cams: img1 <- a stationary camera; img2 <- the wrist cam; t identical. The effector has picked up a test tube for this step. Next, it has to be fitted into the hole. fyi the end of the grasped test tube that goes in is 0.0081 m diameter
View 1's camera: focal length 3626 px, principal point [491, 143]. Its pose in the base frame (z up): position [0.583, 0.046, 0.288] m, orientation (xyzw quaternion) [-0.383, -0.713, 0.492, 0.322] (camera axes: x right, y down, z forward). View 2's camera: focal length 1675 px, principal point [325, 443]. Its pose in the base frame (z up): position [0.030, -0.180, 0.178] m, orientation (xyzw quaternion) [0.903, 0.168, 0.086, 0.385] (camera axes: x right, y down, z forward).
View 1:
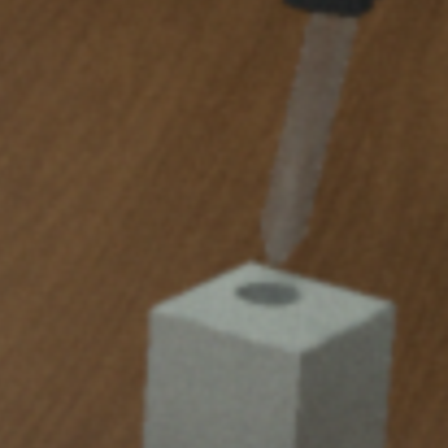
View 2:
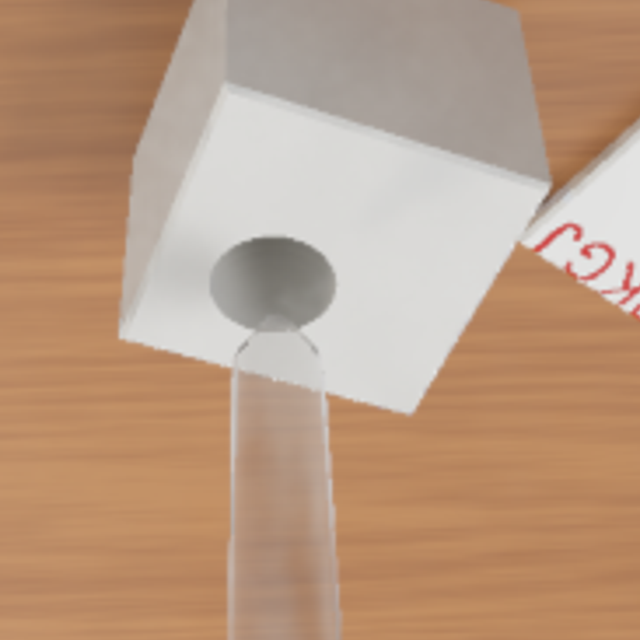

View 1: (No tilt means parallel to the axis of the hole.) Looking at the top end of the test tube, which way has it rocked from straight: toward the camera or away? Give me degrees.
Toward the camera, 2.4°

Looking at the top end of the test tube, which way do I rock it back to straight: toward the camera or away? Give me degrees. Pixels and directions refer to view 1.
Away from the camera, 2.4°

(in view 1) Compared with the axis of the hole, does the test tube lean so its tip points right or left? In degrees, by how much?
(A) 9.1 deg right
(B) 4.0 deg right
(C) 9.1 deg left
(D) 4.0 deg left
C

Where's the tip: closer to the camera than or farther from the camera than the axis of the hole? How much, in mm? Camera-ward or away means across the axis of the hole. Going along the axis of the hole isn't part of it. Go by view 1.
0.4 mm closer
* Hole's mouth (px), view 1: [268, 294]
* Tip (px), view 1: [274, 264]
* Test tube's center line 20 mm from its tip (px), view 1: [299, 161]
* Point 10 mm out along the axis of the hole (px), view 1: [272, 241]
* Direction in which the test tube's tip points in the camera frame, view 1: [-0.24, 0.91, 0.33]
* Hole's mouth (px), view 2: [273, 285]
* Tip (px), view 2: [276, 323]
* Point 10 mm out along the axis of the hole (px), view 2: [273, 358]
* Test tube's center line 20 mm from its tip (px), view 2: [280, 456]
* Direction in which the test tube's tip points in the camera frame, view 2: [-0.04, -0.60, 0.80]
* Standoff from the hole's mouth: 5.9 mm
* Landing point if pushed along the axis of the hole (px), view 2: [276, 280]
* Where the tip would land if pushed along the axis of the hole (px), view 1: [272, 295]

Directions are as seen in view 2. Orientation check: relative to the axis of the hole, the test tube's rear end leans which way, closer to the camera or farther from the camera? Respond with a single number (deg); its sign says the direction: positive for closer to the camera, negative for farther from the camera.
+9.4

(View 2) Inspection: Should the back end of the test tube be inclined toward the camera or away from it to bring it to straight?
The back end should be inclined 9.4° away from the camera.

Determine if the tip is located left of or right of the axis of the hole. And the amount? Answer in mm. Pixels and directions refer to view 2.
0.3 mm right
